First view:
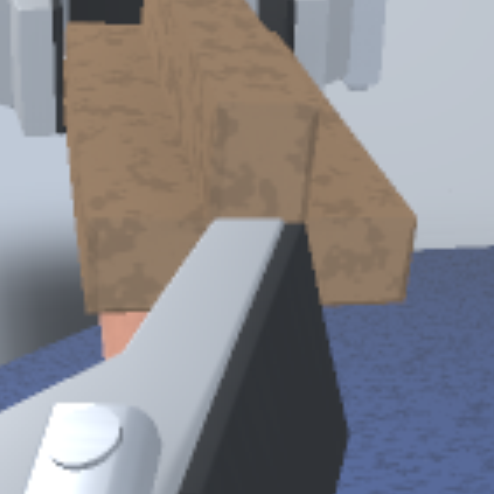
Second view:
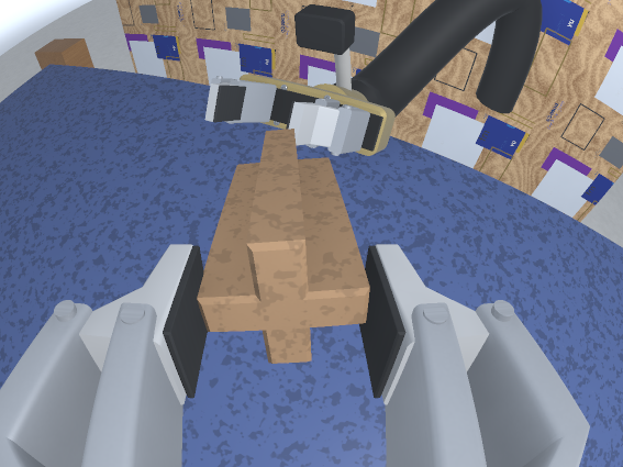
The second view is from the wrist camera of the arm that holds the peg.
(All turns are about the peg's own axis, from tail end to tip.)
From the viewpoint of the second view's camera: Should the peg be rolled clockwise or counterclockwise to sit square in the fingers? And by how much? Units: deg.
5° clockwise

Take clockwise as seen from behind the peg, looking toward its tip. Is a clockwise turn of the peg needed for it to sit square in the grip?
Yes

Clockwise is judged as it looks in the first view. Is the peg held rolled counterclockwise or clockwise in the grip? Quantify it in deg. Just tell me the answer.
5° clockwise
